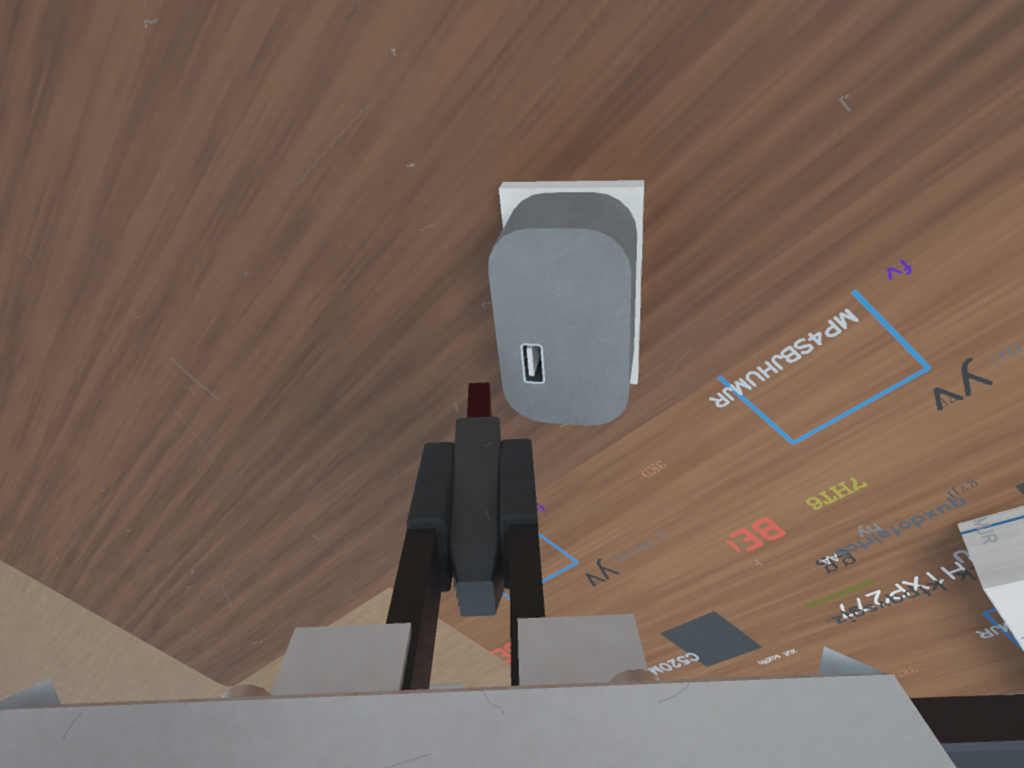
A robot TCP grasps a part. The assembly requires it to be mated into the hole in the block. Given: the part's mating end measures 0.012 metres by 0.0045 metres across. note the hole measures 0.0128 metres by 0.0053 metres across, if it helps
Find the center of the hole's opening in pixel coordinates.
[532, 363]
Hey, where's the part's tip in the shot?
[480, 403]
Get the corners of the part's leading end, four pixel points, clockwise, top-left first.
[468, 382], [489, 381], [492, 424], [472, 424]
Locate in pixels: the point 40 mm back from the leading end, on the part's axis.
[477, 554]
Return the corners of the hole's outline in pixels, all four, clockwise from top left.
[522, 344], [540, 345], [543, 382], [525, 381]
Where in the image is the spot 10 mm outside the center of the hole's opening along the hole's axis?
[526, 384]
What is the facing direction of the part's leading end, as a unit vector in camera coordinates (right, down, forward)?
[-0.02, -0.62, 0.78]
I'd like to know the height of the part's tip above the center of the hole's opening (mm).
44.9 mm
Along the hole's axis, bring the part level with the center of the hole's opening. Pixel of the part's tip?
[522, 299]
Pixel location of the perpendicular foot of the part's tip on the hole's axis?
[497, 473]
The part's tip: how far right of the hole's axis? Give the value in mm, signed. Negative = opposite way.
-8.8
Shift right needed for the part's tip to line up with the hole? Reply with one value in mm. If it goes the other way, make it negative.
8.8
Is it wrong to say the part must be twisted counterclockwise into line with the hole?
No
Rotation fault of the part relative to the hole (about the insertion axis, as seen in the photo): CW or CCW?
CW
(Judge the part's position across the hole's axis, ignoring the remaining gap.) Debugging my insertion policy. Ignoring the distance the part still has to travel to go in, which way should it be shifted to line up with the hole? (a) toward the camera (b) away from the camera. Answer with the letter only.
b
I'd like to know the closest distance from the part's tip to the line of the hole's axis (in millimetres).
21.0 mm
